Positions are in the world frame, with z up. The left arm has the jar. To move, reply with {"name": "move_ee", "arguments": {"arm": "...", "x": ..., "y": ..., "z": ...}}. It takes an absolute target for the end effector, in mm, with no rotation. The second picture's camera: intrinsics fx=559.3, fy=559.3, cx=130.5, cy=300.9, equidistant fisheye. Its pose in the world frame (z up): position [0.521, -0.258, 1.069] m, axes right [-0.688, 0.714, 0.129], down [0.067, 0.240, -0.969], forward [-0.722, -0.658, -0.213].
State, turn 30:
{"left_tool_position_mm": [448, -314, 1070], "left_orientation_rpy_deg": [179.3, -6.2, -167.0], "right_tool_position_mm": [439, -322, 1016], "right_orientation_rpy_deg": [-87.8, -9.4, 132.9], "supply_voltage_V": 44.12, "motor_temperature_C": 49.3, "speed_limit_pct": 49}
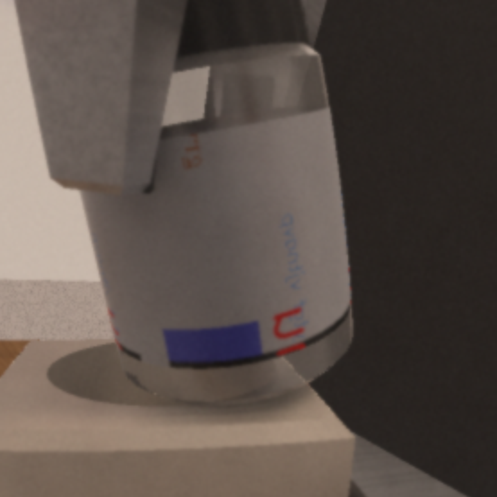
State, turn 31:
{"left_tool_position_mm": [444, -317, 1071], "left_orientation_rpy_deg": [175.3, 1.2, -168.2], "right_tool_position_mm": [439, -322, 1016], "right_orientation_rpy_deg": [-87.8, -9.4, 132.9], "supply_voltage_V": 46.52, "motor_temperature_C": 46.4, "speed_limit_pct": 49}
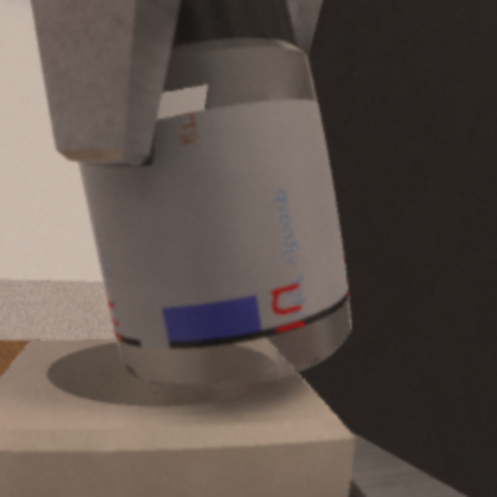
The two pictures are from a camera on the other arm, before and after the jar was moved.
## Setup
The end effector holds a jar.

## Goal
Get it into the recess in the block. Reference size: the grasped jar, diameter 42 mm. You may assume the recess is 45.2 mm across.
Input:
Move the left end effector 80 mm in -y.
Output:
{"name": "move_ee", "arguments": {"arm": "left", "x": 444, "y": -397, "z": 1071}}

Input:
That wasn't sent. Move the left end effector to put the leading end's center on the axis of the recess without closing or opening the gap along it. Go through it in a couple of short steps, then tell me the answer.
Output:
Now at [444, -317, 1071]
Move by [3, -16, -3]
x: 444 + 3 = 447
y: -317 - 16 = -333
z: 1071 - 3 = 1068
Final answer: {"name": "move_ee", "arguments": {"arm": "left", "x": 447, "y": -333, "z": 1068}}
